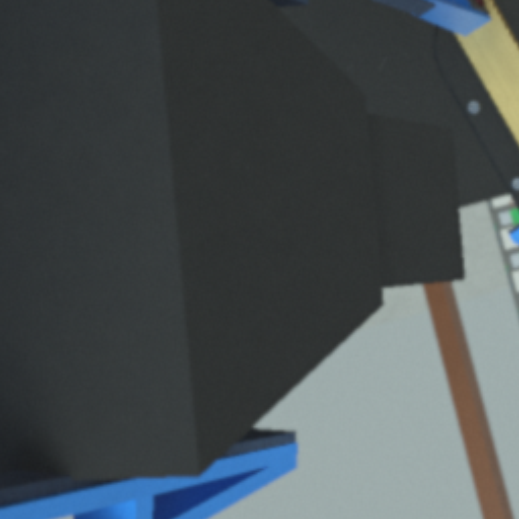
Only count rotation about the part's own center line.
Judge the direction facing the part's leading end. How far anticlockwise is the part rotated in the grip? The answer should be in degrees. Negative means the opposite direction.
-5
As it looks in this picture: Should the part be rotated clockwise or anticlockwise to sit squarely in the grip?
clockwise
